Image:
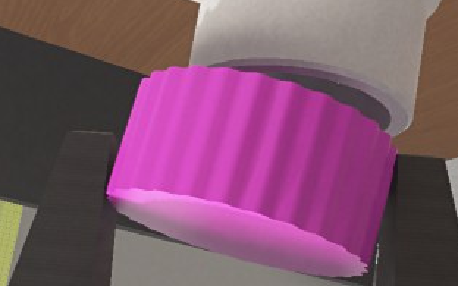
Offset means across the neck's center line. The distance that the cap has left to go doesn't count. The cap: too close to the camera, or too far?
Too close
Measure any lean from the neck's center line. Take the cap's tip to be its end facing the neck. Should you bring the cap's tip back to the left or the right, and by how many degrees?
The left, 6°
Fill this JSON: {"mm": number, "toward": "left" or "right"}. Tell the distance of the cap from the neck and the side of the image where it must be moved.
{"mm": 4.4, "toward": "right"}
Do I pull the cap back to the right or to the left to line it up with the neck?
right
